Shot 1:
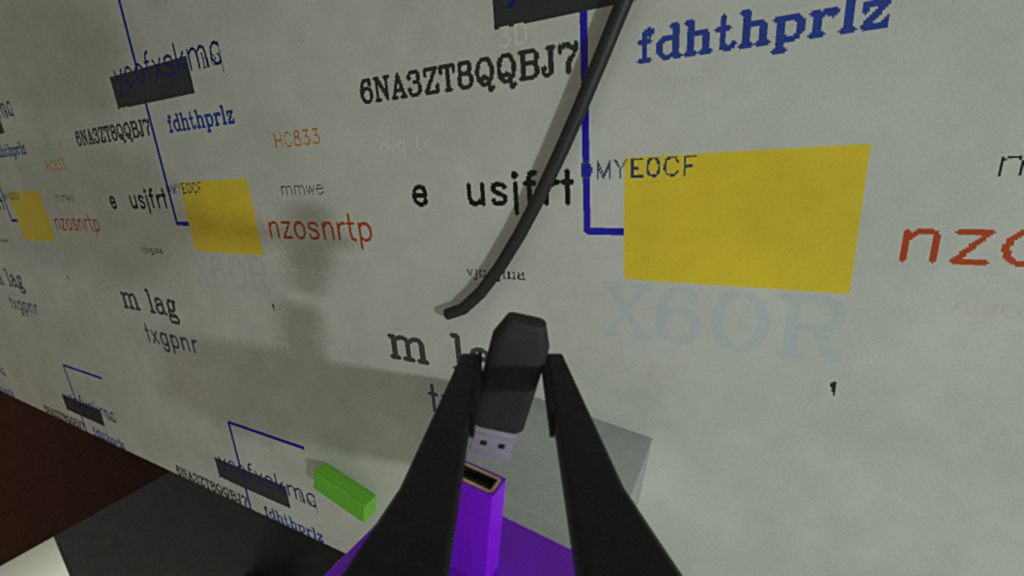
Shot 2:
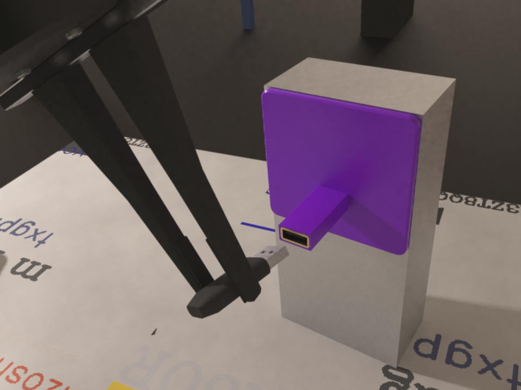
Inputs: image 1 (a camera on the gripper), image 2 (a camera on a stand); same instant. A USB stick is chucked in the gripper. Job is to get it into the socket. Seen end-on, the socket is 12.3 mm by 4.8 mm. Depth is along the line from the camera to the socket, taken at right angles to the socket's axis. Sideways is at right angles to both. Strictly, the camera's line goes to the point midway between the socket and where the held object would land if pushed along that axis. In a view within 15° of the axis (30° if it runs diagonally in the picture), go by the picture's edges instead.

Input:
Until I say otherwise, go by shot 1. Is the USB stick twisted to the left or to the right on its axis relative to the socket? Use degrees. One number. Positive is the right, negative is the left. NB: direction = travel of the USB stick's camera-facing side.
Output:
27.5
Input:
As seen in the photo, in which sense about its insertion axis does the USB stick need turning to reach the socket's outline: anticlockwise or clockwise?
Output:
clockwise
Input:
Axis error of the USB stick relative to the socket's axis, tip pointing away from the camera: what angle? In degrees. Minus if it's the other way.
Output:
4.7
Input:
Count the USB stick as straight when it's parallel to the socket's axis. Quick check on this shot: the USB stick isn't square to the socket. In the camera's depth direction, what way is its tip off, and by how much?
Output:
Away from the camera, 4.7°
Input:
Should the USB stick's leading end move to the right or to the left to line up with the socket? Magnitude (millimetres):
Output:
Left, 3.1 mm
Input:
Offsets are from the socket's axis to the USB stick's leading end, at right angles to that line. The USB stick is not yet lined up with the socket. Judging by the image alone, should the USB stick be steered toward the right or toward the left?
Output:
Toward the left
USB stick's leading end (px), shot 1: (488, 453)
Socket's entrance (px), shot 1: (476, 477)
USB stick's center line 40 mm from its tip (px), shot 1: (521, 338)
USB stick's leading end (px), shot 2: (278, 249)
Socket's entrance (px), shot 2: (294, 237)
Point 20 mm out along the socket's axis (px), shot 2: (268, 264)
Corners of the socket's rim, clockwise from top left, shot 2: (282, 228), (307, 237), (307, 246), (282, 237)
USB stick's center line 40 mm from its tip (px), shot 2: (206, 303)
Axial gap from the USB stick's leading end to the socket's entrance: 8.7 mm
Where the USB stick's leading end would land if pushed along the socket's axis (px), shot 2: (289, 238)
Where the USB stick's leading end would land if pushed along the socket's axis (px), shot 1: (486, 477)
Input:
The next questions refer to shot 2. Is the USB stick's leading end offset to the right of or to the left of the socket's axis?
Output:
Left
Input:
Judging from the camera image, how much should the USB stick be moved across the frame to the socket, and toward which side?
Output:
1.3 mm toward the right
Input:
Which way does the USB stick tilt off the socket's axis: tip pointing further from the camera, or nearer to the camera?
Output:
Nearer
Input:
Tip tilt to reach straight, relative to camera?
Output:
5.9° away from the camera.
